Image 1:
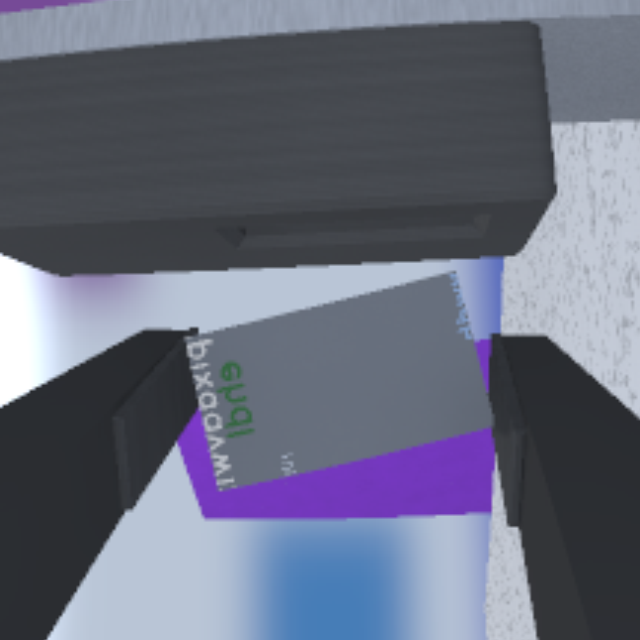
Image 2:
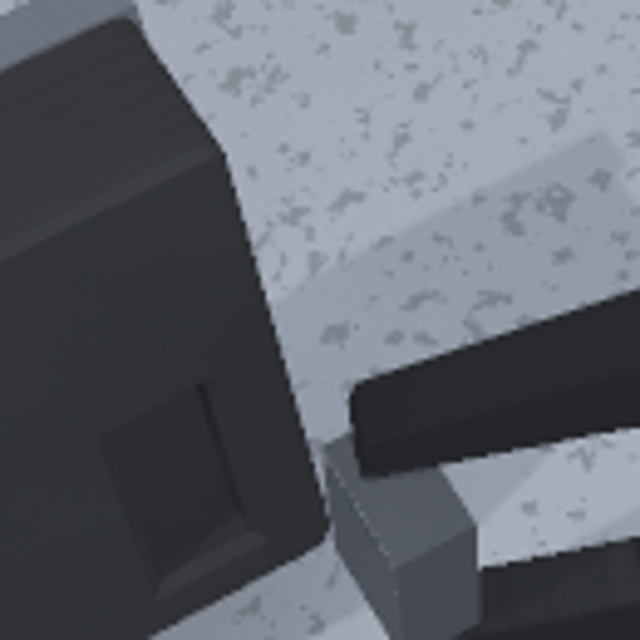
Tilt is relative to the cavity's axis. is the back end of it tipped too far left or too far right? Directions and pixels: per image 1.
right
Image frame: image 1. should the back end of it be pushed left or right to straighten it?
left
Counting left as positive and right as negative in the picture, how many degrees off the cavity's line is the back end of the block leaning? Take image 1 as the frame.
-12°
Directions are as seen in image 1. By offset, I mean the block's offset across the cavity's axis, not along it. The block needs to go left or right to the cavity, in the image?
Right
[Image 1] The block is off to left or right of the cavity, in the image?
Left
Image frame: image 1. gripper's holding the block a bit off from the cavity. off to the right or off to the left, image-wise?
to the left
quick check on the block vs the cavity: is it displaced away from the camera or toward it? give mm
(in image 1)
toward the camera, 22.6 mm
